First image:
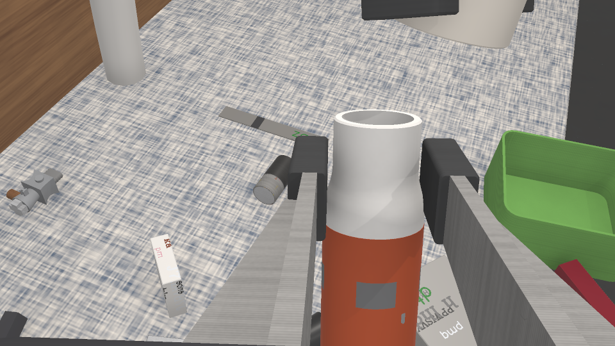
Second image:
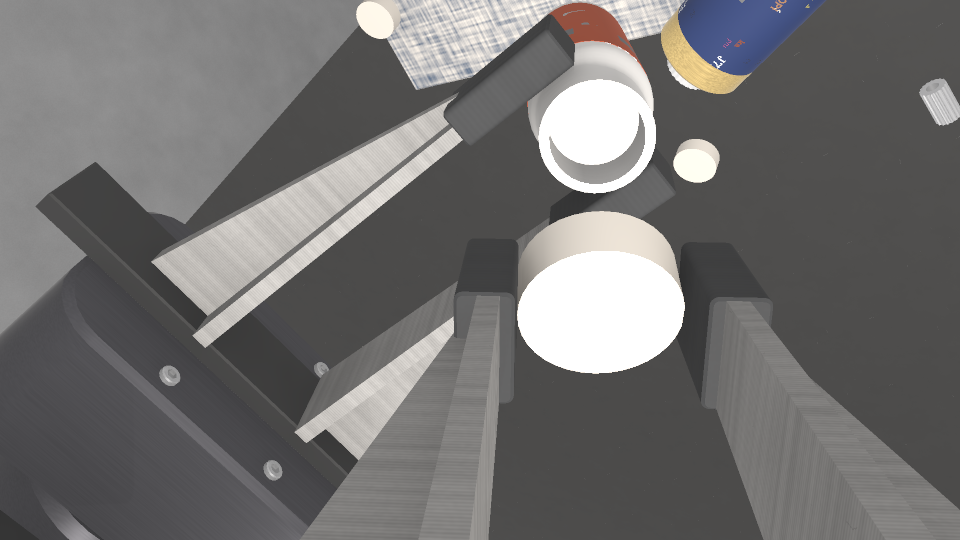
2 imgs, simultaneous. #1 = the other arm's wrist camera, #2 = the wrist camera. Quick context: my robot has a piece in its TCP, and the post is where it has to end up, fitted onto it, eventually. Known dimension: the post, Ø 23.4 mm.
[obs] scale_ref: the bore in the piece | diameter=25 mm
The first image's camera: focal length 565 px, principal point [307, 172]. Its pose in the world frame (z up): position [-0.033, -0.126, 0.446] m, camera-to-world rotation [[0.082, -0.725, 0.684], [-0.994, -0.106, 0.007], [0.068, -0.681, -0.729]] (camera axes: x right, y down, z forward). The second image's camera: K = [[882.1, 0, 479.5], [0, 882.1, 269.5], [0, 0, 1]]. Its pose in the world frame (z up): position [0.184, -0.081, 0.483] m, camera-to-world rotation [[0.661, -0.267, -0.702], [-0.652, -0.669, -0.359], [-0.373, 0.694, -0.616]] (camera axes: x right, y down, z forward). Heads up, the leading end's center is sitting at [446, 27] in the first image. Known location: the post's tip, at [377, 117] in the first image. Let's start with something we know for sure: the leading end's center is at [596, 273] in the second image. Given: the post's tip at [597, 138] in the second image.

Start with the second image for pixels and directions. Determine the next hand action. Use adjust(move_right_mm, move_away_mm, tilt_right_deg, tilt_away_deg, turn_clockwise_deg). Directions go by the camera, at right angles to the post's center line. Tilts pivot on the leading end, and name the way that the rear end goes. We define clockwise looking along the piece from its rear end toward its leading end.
adjust(4.7, -18.3, 2, -16, 0)
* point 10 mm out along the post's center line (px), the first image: [379, 79]
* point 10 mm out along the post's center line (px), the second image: [600, 153]
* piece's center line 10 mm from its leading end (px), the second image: [599, 310]
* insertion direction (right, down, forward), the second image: [0.06, -0.41, 0.91]
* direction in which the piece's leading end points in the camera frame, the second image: [0.03, -0.64, 0.77]
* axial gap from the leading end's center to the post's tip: 23.9 mm
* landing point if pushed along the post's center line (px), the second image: [589, 226]
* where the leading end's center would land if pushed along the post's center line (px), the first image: [438, 128]
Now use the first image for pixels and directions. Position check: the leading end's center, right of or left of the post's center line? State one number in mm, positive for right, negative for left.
15.6
